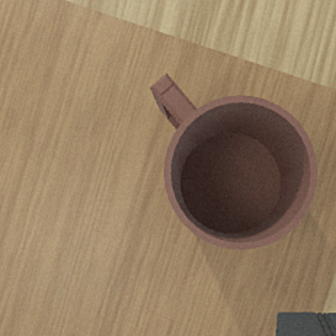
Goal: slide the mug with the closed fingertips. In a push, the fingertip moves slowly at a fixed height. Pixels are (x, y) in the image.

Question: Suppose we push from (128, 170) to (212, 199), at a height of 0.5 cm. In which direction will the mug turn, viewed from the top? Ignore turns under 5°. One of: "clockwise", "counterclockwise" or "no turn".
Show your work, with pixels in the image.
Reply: In the image, it goes mostly right.
The center of mass is at (227, 172). Projected to the push's height, it's at (225, 176).
The push's line passes below the center of mass.
Pushing right, below the center of mass, turns it counterclockwise.
Answer: counterclockwise
